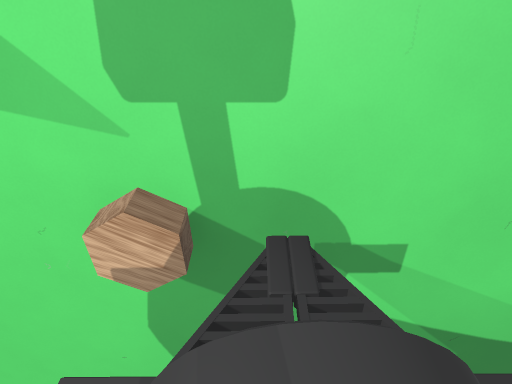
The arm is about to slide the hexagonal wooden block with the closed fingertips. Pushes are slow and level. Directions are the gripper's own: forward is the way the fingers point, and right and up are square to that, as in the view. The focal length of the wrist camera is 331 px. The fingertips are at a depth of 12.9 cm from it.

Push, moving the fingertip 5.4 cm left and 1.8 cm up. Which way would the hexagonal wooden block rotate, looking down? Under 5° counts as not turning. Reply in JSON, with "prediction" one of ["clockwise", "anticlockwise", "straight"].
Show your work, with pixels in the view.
The push goes from (287, 242) to (139, 206).
In the view, it goes mostly left.
The center of mass is at (142, 241). Projected to the push's height, it's at (141, 245).
The push's line passes above the center of mass.
Pushing left, above the center of mass, turns it counterclockwise.
Answer: {"prediction": "anticlockwise"}

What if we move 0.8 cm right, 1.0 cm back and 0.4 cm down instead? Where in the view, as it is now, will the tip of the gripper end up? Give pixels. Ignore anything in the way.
(311, 267)

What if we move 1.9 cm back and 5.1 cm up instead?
(298, 141)
